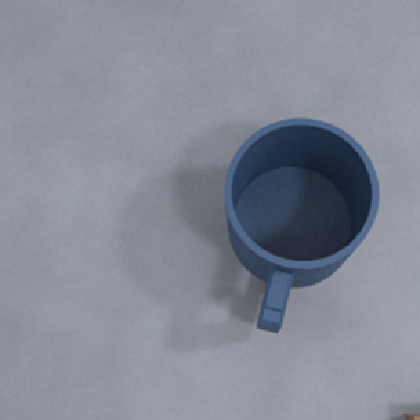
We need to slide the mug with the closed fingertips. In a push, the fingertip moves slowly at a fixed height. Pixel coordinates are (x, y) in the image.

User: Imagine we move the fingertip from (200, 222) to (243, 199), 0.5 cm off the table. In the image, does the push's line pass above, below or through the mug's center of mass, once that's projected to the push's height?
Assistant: Above it

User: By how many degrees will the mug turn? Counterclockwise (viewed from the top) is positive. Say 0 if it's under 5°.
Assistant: -21
